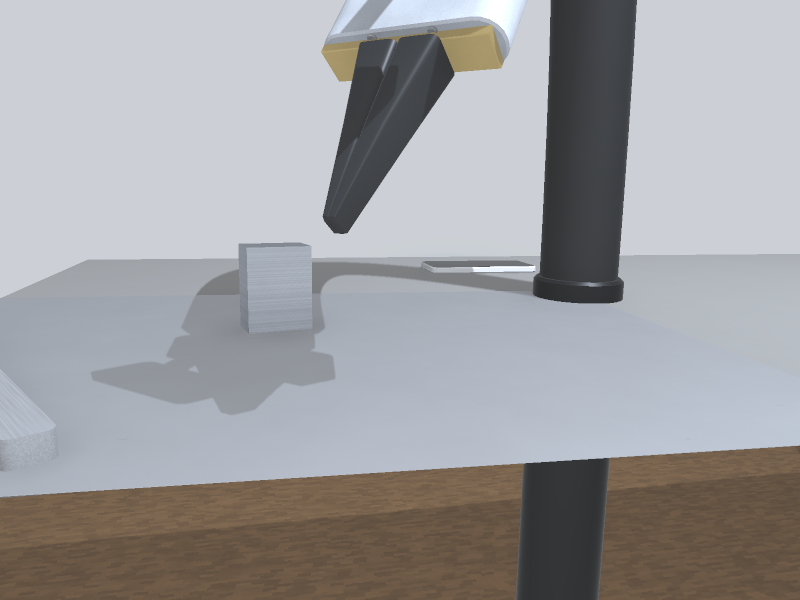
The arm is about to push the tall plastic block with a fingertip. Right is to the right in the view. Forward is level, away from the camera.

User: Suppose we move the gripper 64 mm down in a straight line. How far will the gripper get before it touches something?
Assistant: All the way
